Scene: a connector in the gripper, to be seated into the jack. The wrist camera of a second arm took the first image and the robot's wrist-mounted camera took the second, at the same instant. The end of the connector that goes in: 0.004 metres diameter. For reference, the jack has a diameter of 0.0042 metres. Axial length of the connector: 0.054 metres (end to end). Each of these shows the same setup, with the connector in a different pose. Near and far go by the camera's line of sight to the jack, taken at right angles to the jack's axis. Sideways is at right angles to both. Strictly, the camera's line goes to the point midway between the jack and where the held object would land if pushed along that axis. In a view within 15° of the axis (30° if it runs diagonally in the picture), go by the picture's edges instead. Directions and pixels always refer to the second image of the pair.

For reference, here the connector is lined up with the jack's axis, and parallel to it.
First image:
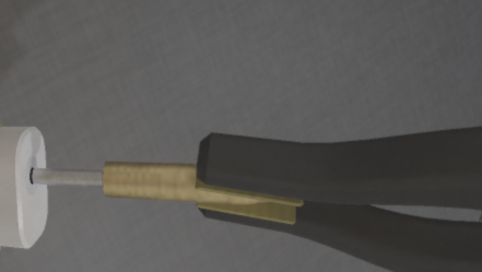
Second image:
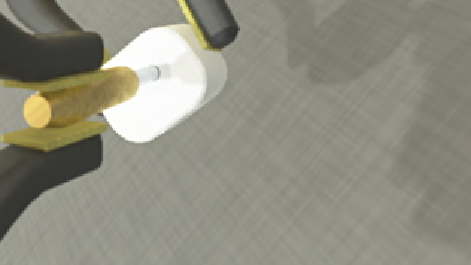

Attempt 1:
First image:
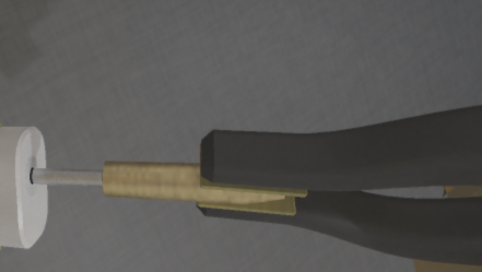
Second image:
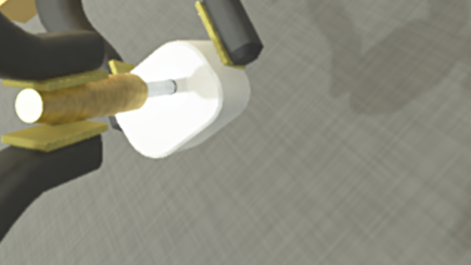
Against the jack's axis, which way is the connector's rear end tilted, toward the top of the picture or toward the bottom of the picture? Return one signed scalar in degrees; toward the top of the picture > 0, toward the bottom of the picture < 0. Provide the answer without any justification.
1
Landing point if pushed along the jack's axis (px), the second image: [169, 87]
